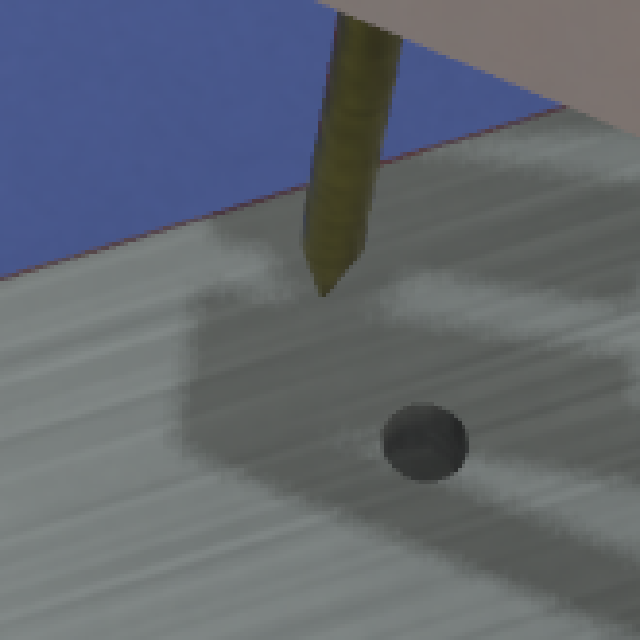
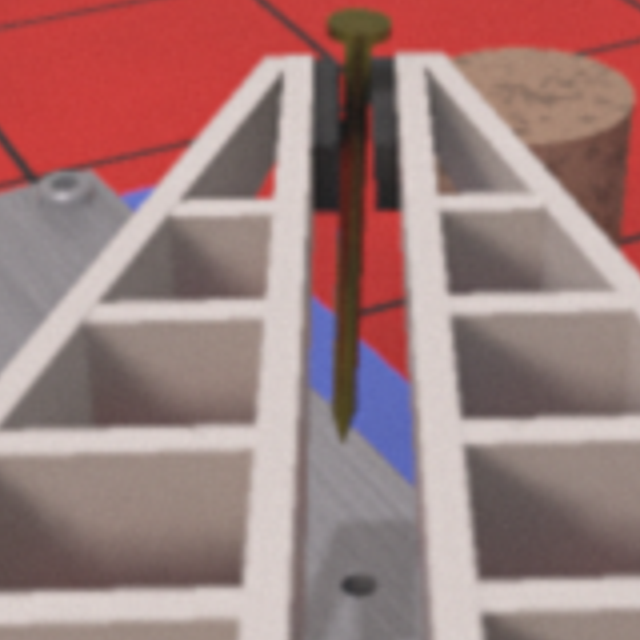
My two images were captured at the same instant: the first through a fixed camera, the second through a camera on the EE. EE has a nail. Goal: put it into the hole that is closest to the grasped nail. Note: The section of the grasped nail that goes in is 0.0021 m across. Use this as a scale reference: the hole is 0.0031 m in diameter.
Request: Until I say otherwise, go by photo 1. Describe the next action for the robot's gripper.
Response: Swing the nail's top 3 degrees nearer to the camera, pivoting on its tip. Move the nail 4.4 mm to the right and 1.3 mm further from the camera. Then guide it straight in.
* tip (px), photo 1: (323, 292)
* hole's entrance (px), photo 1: (425, 442)
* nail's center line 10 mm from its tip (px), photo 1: (353, 122)
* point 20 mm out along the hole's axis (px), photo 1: (489, 149)
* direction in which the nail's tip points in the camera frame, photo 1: [-0.02, 0.59, 0.81]
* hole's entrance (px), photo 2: (359, 585)
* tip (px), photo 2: (342, 443)
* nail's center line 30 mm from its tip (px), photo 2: (355, 110)
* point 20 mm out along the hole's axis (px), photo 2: (353, 382)
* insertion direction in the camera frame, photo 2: [0.01, 0.87, 0.49]
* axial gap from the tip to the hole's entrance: 11.2 mm
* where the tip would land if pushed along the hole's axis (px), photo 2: (345, 552)
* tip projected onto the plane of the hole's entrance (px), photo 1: (294, 449)
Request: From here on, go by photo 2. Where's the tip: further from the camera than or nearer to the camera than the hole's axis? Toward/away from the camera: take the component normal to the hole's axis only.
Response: further
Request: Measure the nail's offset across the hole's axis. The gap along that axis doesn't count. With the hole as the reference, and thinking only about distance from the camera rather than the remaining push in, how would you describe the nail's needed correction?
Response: Closer to the camera
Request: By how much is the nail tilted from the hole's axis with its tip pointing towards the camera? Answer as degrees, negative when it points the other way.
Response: 0
